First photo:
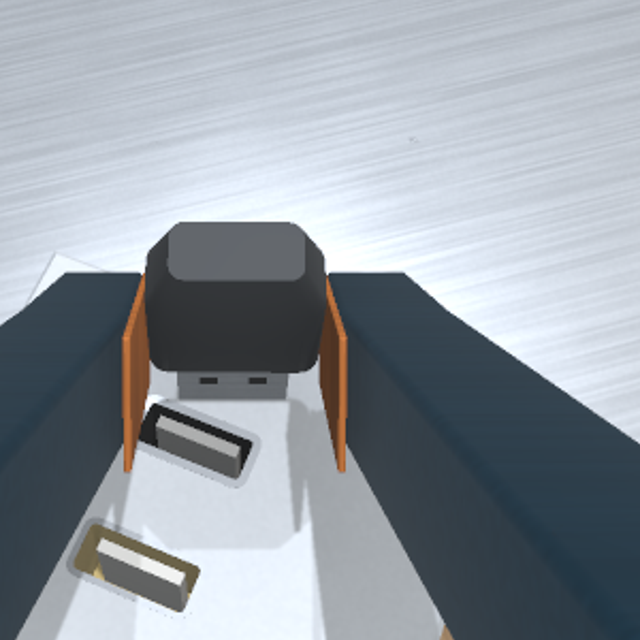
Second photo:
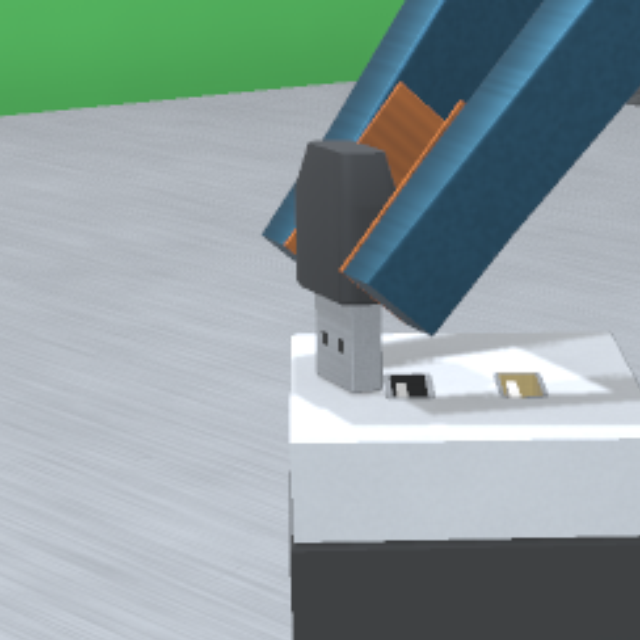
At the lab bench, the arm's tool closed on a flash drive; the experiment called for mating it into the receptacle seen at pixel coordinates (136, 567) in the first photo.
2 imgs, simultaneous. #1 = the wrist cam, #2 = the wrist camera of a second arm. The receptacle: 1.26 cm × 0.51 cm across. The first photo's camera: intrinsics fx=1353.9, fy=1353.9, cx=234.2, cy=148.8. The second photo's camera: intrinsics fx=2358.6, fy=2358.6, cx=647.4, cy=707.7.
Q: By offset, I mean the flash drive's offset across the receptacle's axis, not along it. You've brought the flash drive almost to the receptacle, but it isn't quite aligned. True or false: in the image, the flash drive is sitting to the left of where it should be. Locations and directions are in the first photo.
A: False

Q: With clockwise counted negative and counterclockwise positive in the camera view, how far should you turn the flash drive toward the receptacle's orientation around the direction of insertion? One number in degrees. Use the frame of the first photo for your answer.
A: -22.7°

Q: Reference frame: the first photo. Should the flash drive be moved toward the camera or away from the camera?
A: toward the camera
